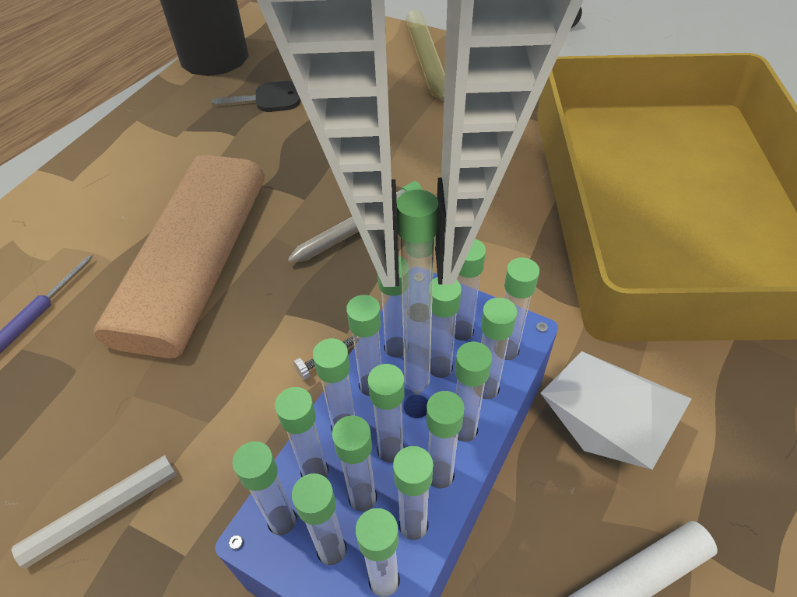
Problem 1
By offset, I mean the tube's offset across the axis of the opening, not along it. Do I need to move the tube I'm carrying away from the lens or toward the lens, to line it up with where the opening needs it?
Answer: I need to move it away from the lens.

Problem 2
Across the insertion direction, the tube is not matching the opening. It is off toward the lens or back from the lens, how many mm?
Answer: Toward the lens, 0.8 mm.

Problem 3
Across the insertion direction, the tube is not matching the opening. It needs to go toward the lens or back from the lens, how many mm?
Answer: Back from the lens, 0.8 mm.

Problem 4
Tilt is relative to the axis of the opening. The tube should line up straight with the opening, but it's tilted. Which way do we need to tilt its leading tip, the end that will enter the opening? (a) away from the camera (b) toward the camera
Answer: a

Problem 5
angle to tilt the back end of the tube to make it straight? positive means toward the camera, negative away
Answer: +3°

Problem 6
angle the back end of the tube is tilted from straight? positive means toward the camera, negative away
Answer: -3°
